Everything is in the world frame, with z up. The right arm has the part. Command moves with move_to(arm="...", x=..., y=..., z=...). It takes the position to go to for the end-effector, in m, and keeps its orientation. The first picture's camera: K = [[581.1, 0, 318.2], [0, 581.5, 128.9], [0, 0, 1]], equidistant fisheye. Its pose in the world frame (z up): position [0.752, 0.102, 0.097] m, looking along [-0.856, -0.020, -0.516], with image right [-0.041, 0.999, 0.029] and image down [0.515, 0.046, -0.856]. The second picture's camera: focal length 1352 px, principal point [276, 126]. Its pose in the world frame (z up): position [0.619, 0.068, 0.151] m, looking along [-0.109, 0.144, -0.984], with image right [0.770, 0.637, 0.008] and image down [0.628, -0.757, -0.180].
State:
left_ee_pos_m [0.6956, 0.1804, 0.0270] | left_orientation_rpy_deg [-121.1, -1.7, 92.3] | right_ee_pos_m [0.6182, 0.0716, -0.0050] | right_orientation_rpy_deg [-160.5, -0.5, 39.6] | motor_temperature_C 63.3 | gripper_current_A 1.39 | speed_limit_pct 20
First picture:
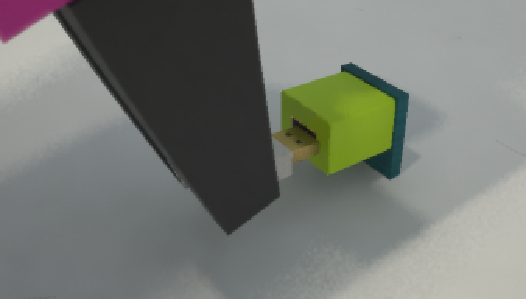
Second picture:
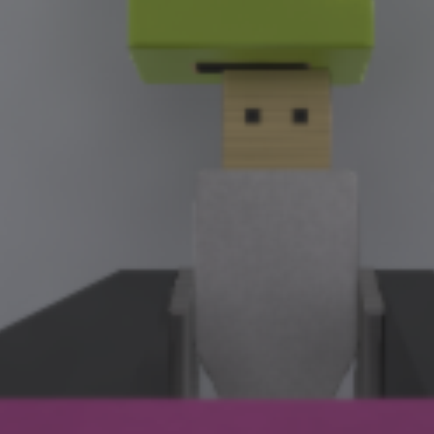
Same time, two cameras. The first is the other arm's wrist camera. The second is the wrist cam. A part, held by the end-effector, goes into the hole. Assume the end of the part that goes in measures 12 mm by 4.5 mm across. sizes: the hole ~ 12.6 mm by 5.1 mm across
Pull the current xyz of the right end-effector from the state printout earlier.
[0.6182, 0.0716, -0.0050]
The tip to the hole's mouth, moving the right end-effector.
move_to(arm="right", x=0.6159, y=0.0700, z=-0.0039)
